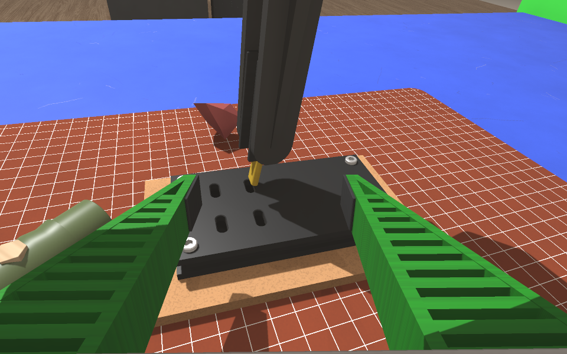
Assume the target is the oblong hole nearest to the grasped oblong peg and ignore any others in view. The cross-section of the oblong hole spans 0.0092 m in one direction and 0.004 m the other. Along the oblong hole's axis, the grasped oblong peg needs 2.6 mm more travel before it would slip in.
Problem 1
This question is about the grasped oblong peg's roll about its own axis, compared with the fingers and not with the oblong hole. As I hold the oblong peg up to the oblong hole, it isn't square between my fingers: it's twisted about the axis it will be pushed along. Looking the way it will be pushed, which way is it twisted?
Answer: Clockwise

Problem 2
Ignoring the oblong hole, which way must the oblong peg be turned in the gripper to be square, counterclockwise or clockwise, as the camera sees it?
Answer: It must be turned counterclockwise in the gripper.

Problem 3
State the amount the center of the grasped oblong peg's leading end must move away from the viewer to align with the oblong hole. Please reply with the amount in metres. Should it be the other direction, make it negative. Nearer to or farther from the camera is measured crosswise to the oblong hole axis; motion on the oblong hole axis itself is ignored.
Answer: 0.000

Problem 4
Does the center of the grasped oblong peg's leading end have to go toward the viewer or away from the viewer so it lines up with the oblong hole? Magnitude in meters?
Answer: 0.000 m

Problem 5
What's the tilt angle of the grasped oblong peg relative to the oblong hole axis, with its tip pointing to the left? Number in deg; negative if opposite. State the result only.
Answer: 10.0

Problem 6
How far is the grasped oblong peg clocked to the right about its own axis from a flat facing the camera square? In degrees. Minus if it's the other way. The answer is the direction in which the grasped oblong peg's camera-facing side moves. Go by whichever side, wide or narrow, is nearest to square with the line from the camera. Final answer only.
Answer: 20.1

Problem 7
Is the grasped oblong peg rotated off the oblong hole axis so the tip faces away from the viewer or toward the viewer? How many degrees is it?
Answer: Toward, 4.0 degrees
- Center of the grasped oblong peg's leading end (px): (252, 180)
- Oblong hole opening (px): (249, 185)
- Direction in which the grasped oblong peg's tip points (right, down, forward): [-0.23, 0.82, 0.53]
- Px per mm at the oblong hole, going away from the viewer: 1.4
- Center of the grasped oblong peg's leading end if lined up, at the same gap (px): (249, 181)
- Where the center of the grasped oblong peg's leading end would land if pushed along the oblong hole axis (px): (252, 185)
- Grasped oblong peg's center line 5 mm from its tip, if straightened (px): (253, 171)
